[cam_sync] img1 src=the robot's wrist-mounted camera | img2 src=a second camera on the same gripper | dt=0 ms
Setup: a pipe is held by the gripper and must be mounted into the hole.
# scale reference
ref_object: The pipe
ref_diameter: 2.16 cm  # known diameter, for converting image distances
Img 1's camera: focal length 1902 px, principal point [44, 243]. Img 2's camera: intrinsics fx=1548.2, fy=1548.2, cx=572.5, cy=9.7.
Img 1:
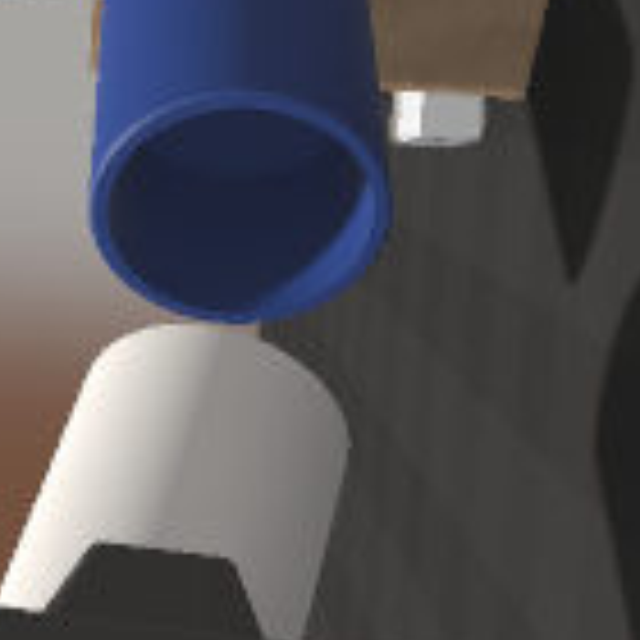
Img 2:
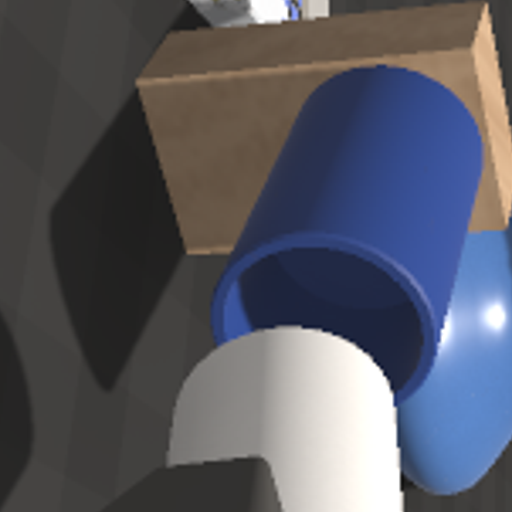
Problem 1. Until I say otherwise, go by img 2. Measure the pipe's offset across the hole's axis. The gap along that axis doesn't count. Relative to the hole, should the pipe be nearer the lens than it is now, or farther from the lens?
Farther
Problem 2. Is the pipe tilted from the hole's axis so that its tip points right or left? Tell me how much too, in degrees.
left, 11 degrees
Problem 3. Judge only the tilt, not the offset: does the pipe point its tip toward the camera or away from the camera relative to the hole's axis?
away
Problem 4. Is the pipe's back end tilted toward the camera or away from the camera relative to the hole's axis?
toward
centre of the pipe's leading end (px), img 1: [213, 425]
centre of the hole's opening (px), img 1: [239, 215]
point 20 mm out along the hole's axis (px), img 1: [243, 377]
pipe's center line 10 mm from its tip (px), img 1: [183, 518]
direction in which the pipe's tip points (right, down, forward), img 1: [0.29, -0.64, 0.71]
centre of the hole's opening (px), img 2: [323, 331]
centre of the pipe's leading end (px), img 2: [285, 420]
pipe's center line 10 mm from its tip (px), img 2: [283, 485]
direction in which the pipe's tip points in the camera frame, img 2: [-0.15, -0.37, 0.92]
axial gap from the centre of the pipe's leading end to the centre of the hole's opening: 21 mm
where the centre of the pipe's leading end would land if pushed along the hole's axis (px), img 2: [330, 296]
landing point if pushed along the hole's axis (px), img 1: [212, 255]
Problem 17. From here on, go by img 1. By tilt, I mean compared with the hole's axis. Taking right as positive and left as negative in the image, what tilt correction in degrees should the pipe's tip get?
-14°
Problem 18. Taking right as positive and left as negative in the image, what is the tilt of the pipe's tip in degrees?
14°
